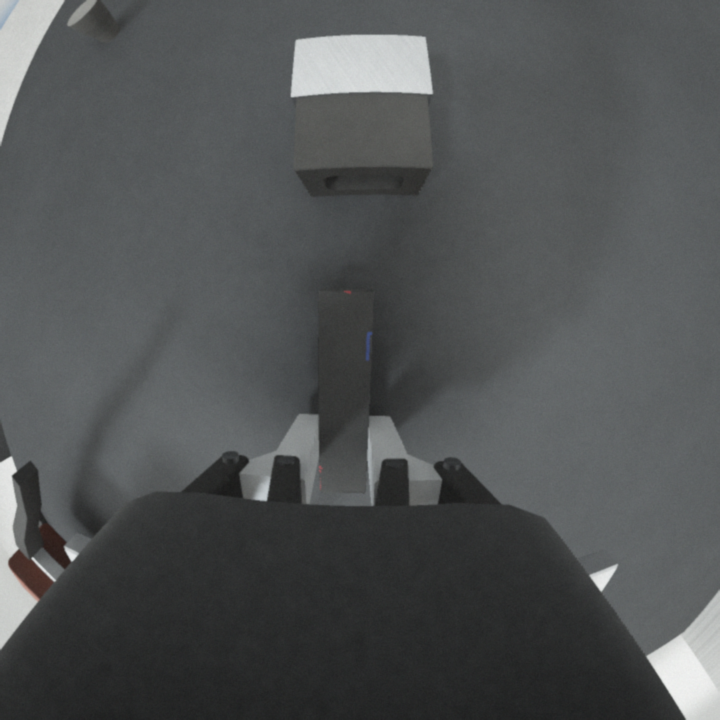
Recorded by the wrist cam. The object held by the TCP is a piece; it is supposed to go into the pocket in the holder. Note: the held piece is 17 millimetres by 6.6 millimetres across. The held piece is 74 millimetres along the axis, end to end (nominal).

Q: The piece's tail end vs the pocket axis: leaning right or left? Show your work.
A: Leading end at (346,288)
50 mm back along its center line: (343,434)
If it were straight, that would be at (349,434)
The difference has a component of 6.2 px left
At about 2.84 px/mm, that's 6.2 / 2.84 = 2.2 mm
Its tail end leans asin(2.2 / 50) = 3° that way, so its leading end points right
Answer: Left
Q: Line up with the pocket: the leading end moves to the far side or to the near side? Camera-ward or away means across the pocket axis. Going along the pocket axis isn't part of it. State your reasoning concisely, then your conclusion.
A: Leading end at (346,288), pocket at (363,182)
Gap along the axis ≈ 34.1 mm
Pushed straight in, it lands at (345,186)
Its miss has a component of 3.3 px to the far side
Scale that way ≈ 0.98 px/mm
Offset = 3.3 / 0.98 = 3.4 mm
Answer: Near side
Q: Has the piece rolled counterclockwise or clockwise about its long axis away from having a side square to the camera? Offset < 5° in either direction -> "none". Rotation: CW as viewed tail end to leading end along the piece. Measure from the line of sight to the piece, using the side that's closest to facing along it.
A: none
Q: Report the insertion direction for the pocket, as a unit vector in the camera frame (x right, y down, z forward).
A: [-0.01, -0.98, -0.21]
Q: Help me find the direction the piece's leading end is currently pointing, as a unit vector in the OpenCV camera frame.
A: [0.03, -0.98, -0.21]
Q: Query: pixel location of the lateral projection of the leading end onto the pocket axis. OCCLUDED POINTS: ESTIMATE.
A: (365,288)
